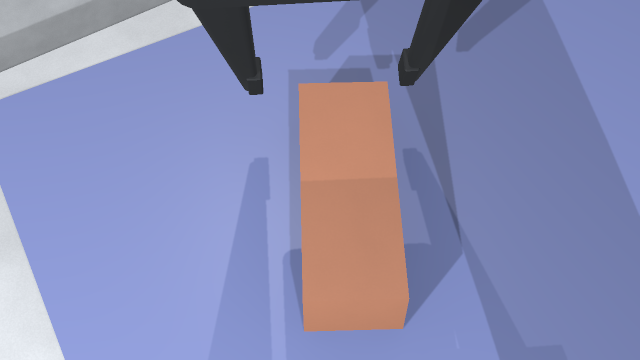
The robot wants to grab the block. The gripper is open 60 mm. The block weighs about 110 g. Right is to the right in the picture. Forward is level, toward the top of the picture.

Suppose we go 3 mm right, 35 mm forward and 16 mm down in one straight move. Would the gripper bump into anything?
No.
